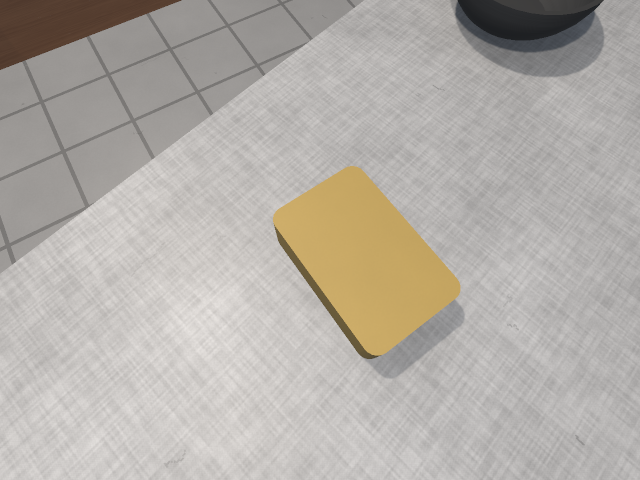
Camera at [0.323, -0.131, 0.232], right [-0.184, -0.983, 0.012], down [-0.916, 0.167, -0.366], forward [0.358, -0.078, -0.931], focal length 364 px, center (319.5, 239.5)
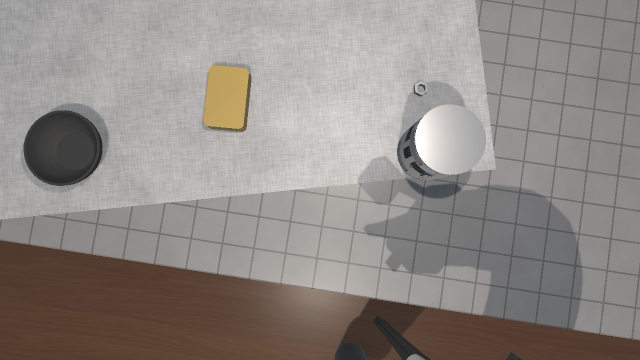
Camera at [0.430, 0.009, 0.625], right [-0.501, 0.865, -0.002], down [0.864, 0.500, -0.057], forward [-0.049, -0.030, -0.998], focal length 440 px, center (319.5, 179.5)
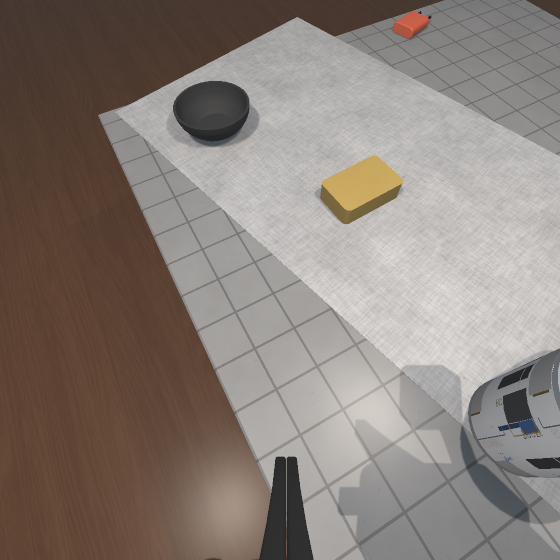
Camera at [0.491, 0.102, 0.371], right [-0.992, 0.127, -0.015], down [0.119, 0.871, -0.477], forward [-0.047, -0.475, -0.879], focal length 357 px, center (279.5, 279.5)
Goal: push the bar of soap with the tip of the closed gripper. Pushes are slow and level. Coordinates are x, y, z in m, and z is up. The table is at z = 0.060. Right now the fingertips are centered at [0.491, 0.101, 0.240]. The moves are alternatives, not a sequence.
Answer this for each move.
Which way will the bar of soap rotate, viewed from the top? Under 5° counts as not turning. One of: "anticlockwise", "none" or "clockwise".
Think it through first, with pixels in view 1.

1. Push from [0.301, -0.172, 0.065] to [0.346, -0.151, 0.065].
Center of mass: [360, 259]
Path: [424, 422] to [350, 321]
Looking along the push, its line passes 0.020 m left of the center of mass.
Pushing on the left turns it clockwise.
Answer: clockwise

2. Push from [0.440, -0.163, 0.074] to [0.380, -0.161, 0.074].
Center of mass: [360, 259]
Path: [335, 136] to [356, 243]
Looking along the push, its line passes 0.001 m right of the center of mass.
That leaves almost no lever to turn it.
Answer: none
